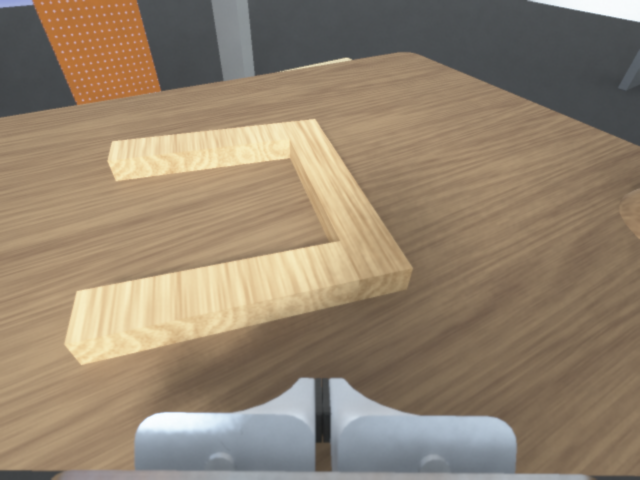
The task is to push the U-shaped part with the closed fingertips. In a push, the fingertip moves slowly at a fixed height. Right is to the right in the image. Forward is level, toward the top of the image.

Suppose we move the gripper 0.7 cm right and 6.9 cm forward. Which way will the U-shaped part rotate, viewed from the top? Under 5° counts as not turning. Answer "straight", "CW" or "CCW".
CCW
